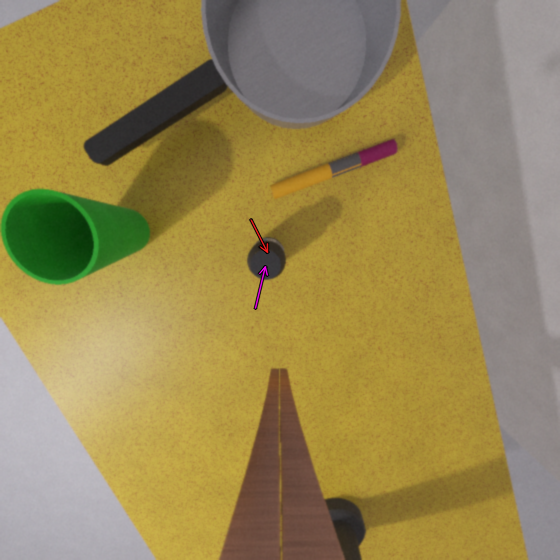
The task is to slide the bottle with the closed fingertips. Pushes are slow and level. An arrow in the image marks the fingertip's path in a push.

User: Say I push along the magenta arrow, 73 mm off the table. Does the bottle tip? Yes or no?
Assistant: Yes

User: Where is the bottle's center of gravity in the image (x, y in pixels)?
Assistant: (267, 257)
